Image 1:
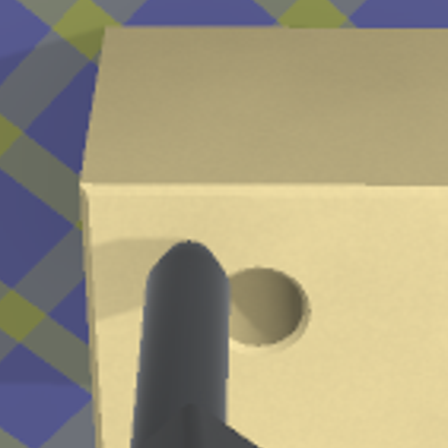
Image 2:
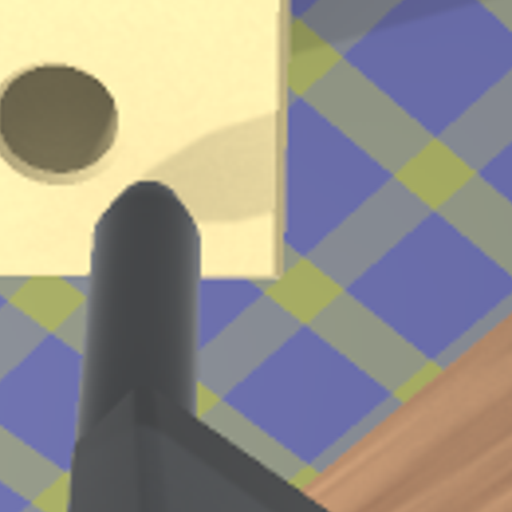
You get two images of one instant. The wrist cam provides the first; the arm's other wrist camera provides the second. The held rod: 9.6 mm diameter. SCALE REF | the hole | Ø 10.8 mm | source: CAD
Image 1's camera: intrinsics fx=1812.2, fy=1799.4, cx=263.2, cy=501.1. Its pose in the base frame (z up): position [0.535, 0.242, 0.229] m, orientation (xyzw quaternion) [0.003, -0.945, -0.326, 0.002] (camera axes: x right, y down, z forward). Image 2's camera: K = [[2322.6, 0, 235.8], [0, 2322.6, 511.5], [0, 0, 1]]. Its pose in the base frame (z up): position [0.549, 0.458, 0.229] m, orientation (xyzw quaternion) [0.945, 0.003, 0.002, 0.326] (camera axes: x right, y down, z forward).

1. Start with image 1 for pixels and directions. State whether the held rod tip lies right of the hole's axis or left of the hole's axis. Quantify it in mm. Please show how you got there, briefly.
Tip at (189, 262), hole at (258, 312)
Gap along the axis ≈ 1.5 mm
Pushed straight in, it lands at (189, 255)
Its miss has a component of 70.1 px left
Scale that way ≈ 8.5 px/mm
Offset = 70.1 / 8.5 = 8.2 mm
Answer: Left, 8.2 mm
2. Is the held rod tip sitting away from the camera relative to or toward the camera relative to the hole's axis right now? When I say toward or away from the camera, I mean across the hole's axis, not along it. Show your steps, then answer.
Image 1: tip at (189, 262), hole at (258, 312)
Image 2: tip at (148, 208), hole at (57, 124)
Let g be the gap along the axis, d the offset away from image 1's camera, and s the offset to the right in image 1
s ≈ -8.3 mm
In image 1 it looks -5.7 mm out along the axis: 0.53 g + 0.85 d + 0.03 s = -5.7
In image 2 it looks 6.4 mm out along the axis: 0.48 g - 0.87 d + 0.1 s = 6.4
Solving: g = 1.6 mm, d = -7.4 mm
Answer: Toward
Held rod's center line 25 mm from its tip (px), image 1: (182, 383)
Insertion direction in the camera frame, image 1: [0.00, -0.62, 0.79]
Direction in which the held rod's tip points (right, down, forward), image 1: [0.00, -0.62, 0.79]
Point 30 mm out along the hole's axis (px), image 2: (34, 309)
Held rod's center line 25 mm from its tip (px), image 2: (139, 365)
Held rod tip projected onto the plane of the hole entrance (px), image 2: (148, 200)
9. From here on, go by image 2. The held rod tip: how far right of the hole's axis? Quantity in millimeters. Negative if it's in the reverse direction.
8.8
